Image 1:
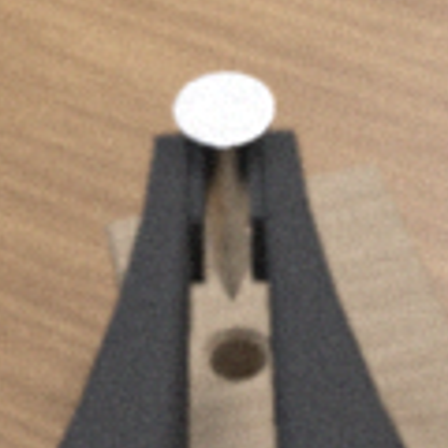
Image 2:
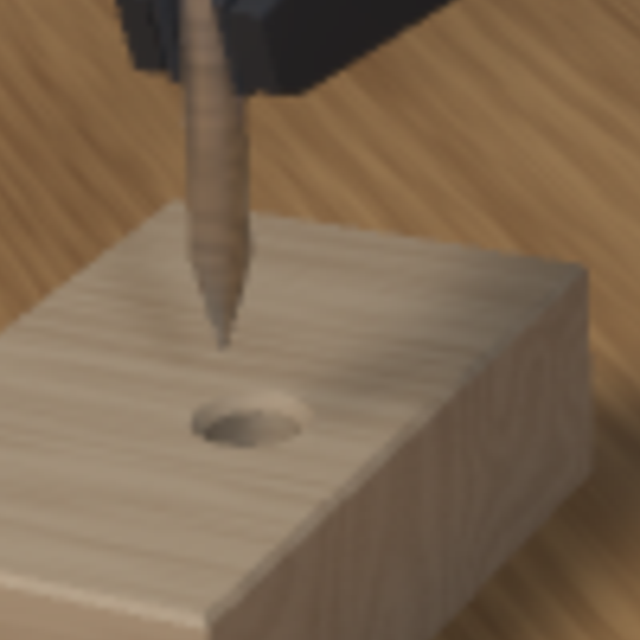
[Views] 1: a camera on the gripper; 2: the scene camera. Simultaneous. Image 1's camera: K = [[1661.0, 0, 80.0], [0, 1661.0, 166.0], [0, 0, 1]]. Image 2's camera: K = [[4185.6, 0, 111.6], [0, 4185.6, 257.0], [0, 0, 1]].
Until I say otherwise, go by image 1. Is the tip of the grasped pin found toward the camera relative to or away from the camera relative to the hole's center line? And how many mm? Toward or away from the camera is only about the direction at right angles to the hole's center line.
2.6 mm away
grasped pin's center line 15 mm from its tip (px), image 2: [216, 149]
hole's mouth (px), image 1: [237, 354]
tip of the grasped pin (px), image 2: [223, 346]
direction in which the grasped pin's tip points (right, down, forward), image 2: [0.04, 0.96, 0.29]
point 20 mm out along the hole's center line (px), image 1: [221, 236]
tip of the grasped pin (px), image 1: [231, 299]
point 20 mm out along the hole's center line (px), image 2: [237, 170]
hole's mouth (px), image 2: [251, 419]

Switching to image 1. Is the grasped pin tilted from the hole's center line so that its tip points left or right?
left

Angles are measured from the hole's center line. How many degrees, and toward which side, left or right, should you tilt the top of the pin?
3 degrees, left
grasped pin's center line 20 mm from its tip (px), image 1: [227, 188]
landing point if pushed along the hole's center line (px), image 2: [228, 432]

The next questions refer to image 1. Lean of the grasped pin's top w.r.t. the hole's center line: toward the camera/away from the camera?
toward

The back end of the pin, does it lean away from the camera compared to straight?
No
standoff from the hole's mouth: 6.9 mm
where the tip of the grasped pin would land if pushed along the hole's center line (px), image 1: [237, 338]
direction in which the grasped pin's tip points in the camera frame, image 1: [0.09, 0.68, 0.73]
